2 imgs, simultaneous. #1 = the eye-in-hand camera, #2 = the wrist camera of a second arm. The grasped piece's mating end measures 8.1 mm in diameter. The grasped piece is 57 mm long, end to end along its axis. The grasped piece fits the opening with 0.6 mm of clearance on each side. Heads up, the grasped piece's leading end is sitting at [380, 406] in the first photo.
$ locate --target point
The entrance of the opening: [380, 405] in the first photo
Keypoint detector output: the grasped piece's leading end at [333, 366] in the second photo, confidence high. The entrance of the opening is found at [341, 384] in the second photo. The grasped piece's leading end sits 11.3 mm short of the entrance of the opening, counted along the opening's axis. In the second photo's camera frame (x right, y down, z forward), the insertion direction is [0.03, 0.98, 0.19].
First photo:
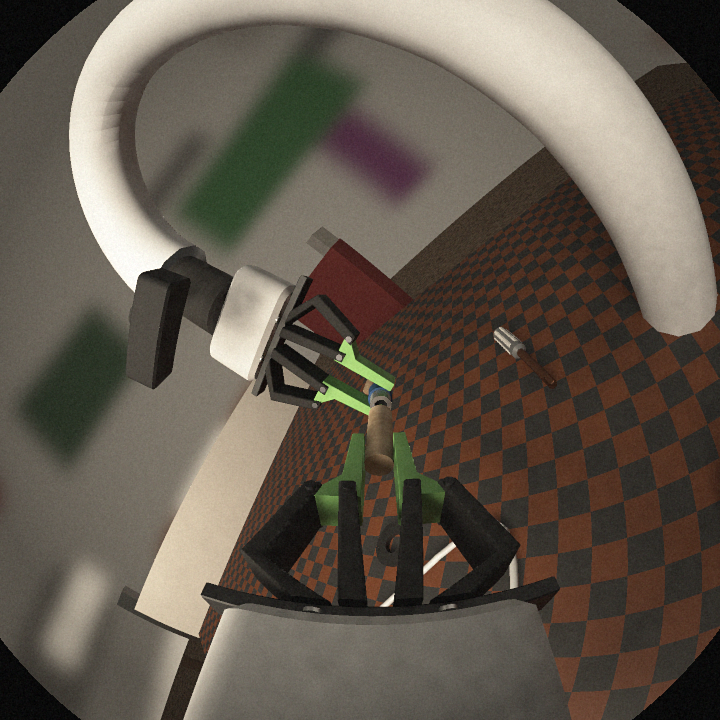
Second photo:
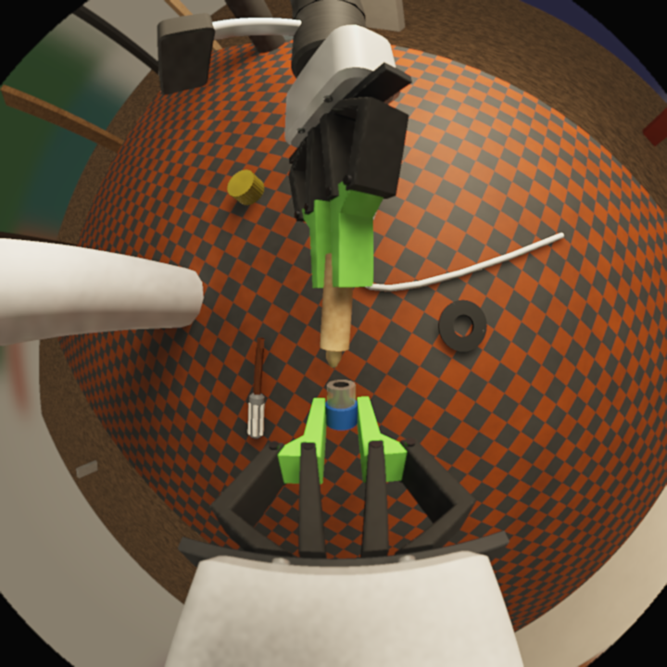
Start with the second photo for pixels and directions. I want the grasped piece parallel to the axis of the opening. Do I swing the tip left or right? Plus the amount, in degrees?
Right, 5.1 degrees

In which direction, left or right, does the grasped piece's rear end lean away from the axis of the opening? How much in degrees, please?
Right, 5.1 degrees

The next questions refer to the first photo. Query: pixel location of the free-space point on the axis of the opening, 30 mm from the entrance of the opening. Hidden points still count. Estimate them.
[381, 426]

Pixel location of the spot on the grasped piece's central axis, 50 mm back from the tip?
[379, 455]

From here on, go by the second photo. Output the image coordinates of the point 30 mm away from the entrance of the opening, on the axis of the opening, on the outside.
[340, 330]

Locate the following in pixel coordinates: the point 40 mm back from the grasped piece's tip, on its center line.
[338, 289]

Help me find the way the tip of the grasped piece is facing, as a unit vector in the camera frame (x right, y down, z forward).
[-0.06, 0.98, 0.18]

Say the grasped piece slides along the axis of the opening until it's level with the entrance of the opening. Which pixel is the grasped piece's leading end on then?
[333, 386]

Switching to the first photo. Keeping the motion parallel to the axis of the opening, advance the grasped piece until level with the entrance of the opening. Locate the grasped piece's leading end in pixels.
[380, 399]
